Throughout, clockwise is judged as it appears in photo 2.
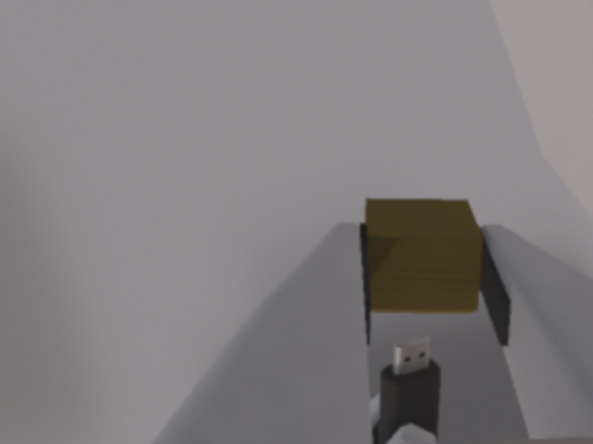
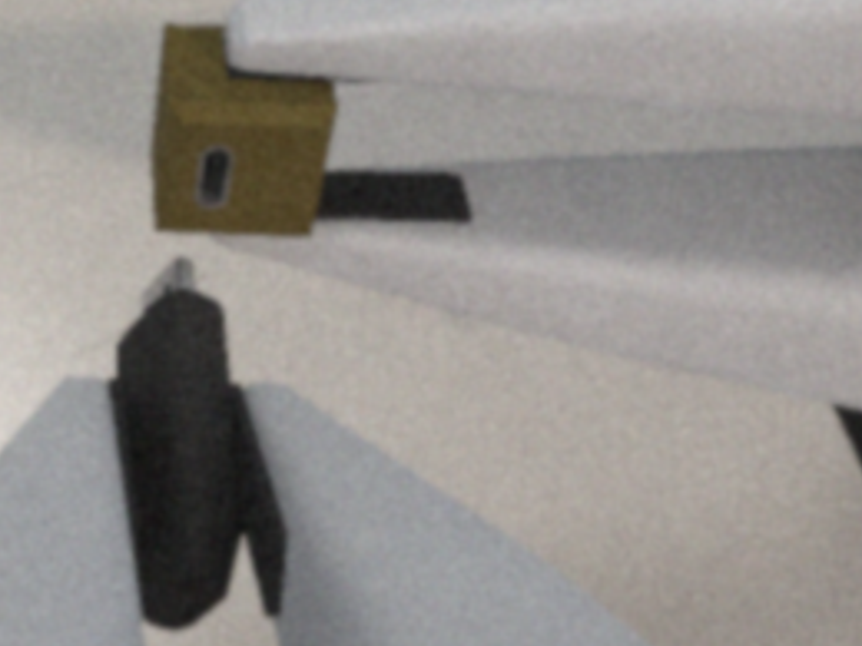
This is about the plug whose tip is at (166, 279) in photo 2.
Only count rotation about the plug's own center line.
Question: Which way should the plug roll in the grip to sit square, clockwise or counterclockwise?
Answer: Counterclockwise
